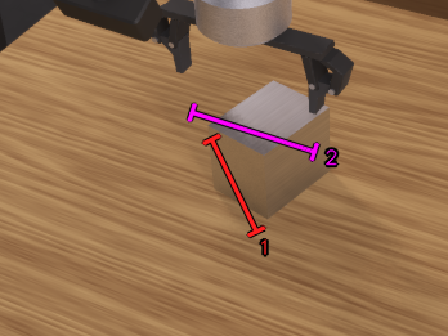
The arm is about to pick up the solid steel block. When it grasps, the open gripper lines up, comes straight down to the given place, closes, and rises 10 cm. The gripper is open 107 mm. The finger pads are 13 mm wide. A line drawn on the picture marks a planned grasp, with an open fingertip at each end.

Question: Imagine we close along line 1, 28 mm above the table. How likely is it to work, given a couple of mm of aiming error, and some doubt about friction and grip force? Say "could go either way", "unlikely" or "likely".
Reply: unlikely
